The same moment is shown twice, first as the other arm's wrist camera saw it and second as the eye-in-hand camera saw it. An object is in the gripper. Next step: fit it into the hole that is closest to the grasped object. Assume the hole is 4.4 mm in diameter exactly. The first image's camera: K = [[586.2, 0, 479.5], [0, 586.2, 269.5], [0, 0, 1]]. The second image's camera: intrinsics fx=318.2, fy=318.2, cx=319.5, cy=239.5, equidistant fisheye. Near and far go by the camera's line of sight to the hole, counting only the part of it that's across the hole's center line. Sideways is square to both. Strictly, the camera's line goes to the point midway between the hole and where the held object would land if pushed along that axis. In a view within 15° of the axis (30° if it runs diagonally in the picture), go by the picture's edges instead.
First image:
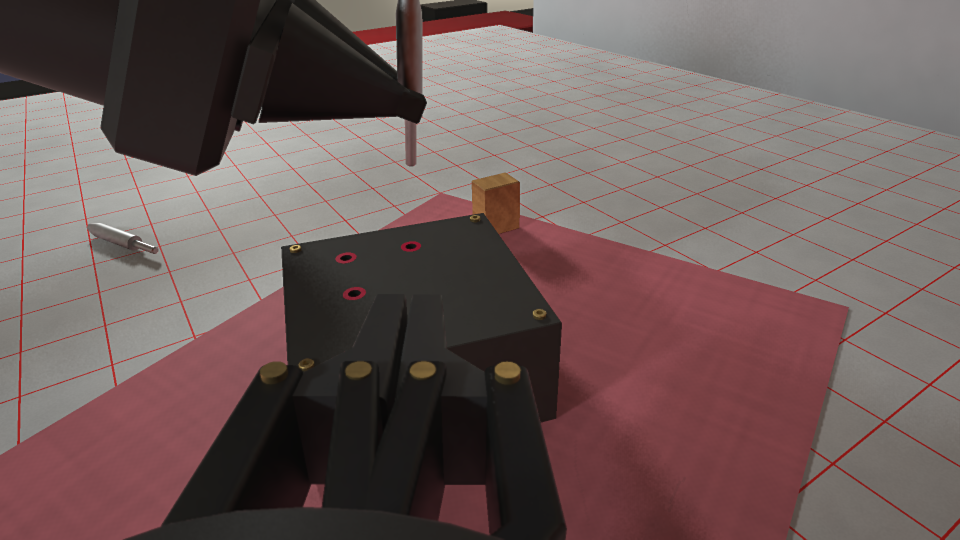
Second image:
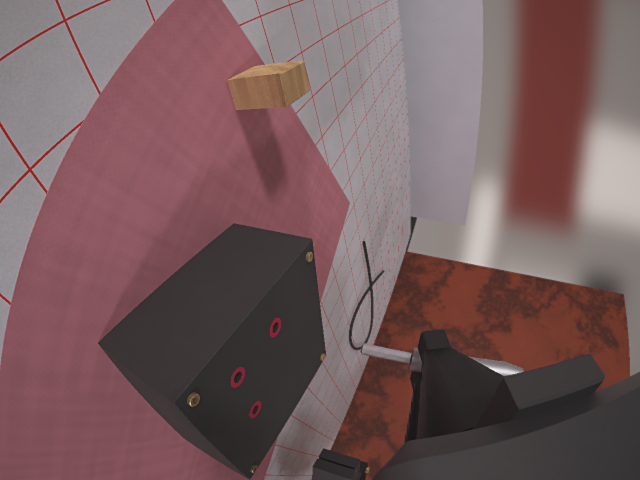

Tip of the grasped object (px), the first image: [411, 165]
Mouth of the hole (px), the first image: [410, 246]
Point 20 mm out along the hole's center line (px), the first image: [406, 200]
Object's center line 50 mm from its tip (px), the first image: [408, 16]
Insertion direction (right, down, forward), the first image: [0.03, 0.84, 0.54]
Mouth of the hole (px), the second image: [275, 327]
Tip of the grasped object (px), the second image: [361, 348]
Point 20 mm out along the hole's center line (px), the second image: [322, 343]
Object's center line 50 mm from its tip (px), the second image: [500, 373]
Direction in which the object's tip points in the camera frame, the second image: [-0.93, -0.14, 0.34]
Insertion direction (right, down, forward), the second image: [-0.90, -0.18, 0.40]
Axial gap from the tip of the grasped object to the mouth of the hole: 33.6 mm
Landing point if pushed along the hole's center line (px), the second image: [279, 322]
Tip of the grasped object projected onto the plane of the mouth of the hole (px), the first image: [418, 245]
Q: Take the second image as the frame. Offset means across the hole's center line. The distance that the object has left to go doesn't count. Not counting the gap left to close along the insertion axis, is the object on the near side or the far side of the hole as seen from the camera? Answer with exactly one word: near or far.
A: far
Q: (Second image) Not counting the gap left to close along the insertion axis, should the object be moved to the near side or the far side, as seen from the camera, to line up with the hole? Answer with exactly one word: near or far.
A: near
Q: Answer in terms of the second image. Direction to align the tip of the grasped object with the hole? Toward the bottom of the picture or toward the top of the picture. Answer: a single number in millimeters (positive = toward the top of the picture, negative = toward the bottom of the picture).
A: -2.4
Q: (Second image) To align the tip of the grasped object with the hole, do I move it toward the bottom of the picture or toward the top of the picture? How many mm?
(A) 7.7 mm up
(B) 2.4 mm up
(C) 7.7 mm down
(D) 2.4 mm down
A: D
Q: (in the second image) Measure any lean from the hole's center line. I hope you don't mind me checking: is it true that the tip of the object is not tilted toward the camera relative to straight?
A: No
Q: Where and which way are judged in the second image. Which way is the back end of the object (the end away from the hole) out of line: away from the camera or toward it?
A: Away from the camera
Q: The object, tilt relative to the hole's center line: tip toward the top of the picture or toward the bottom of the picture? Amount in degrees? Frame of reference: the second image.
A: Down, 3°
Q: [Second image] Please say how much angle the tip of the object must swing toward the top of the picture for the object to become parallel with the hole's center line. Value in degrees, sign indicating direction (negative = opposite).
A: 3
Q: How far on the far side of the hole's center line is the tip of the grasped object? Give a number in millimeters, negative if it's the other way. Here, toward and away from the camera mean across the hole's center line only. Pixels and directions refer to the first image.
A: 0.3
